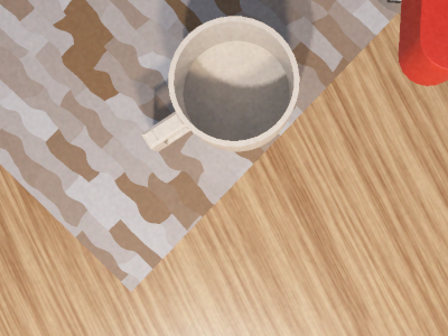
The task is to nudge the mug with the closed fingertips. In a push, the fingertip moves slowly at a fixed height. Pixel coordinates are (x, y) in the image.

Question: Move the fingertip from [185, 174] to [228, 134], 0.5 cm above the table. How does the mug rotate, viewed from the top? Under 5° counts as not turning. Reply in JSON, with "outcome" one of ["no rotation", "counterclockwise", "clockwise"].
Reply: {"outcome": "counterclockwise"}
